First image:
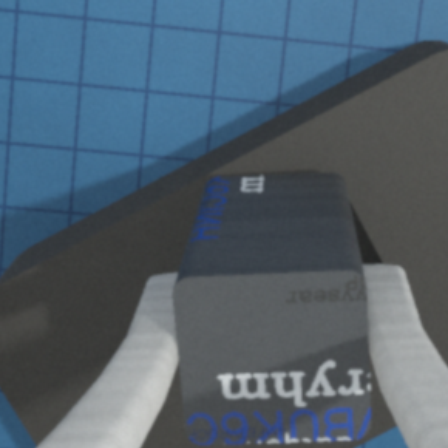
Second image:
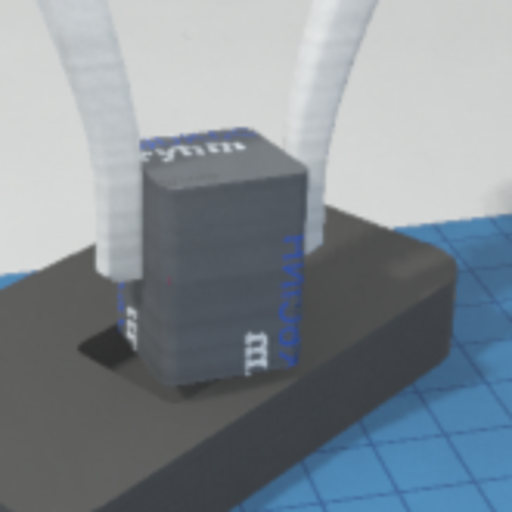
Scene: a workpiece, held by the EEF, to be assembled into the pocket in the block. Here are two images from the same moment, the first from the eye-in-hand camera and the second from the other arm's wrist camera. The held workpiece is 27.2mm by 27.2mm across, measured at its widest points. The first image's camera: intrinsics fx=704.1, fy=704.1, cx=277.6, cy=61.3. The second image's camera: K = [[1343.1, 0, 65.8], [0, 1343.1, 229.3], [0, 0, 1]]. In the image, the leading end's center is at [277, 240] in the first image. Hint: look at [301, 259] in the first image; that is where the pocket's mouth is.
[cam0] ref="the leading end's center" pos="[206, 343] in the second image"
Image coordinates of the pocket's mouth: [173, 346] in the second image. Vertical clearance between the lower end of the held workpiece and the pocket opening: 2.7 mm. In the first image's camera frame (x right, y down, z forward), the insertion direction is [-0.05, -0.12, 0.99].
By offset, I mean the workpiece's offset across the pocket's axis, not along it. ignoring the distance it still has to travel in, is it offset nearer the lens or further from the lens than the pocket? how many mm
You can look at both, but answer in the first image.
nearer the lens, 6 mm
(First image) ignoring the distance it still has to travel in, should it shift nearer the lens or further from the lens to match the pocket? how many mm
further from the lens, 6 mm
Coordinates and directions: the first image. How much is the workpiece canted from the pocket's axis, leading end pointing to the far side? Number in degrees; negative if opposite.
-4.9
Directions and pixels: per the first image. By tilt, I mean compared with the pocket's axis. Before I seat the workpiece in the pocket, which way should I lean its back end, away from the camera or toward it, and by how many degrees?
Toward the camera, by 4.9 degrees.
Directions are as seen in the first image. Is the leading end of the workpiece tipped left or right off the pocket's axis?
Right
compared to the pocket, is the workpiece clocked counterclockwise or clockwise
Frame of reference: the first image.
clockwise
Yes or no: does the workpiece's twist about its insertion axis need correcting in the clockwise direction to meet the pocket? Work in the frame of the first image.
No
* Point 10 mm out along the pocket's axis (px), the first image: [306, 281]
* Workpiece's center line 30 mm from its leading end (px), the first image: [274, 331]
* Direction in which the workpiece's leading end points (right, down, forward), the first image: [0.02, -0.22, 0.98]
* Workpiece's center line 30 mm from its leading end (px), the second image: [209, 193]
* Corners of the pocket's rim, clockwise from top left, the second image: [70, 348], [172, 292], [278, 344], [175, 407]
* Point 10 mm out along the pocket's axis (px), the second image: [172, 301]
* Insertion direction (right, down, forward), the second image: [0.06, 0.88, 0.47]
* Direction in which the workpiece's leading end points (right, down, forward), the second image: [0.02, 0.93, 0.37]
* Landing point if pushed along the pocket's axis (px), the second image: [206, 355]
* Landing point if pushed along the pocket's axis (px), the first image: [277, 235]
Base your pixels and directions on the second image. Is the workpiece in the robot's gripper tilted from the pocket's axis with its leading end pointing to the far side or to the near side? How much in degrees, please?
Near side, 6.4°
